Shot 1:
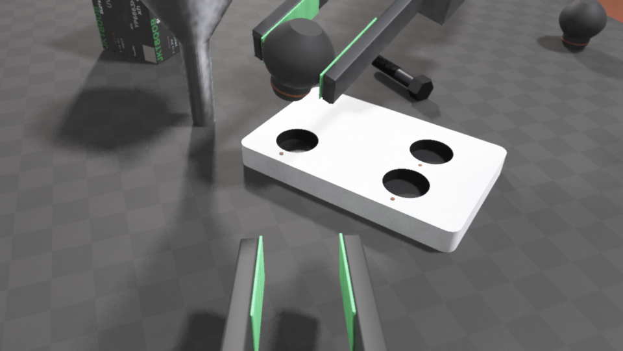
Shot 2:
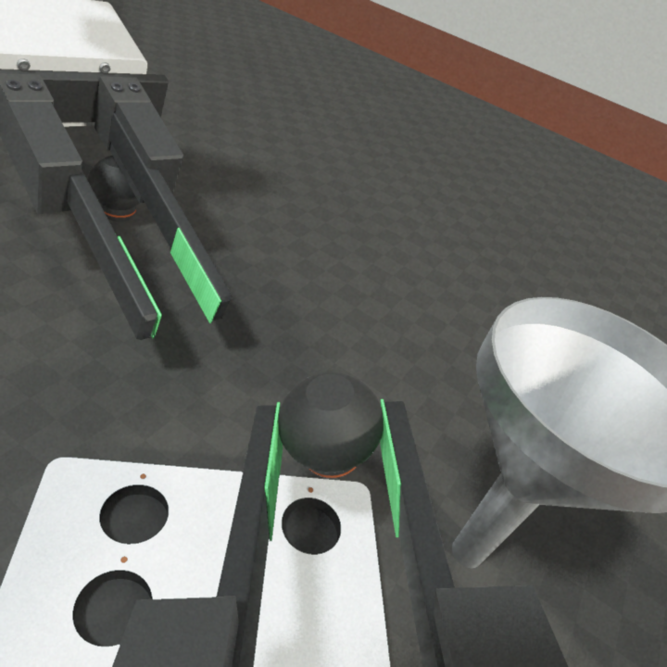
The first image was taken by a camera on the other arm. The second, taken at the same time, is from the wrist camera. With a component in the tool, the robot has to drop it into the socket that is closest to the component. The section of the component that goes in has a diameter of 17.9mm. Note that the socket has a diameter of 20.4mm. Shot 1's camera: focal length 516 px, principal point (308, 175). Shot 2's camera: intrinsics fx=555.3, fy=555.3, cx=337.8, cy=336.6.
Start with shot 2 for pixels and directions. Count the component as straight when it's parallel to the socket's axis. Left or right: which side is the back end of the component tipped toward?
Left

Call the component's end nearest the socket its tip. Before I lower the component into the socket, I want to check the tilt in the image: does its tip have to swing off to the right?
No

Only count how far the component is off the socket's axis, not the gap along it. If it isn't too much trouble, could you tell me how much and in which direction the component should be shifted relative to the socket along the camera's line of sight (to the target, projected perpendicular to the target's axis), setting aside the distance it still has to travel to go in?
5.9 mm toward the camera

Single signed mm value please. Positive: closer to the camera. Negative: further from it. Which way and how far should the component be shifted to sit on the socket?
5.9

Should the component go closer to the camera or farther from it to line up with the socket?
Closer

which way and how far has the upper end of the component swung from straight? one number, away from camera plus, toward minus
-6°
